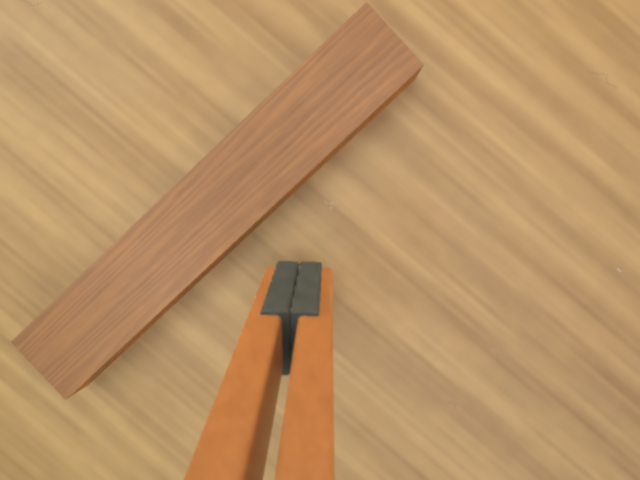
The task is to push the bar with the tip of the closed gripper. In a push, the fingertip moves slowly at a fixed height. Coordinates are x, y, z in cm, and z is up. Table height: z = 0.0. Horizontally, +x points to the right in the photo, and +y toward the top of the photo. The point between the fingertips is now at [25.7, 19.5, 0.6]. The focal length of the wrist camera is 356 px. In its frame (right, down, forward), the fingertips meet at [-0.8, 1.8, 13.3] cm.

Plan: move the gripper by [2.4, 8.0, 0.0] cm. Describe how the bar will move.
It slides, and turns counterclockwise by about 15° (seen from above).
